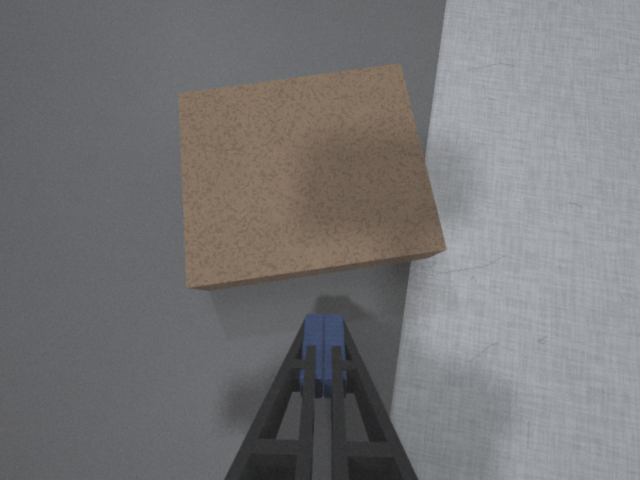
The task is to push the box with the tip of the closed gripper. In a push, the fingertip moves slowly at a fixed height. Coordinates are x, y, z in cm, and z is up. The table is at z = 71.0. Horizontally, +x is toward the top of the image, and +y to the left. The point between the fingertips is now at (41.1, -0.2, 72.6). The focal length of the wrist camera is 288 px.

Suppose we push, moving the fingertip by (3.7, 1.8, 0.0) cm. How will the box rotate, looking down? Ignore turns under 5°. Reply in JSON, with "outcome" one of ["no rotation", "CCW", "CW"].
{"outcome": "CW"}
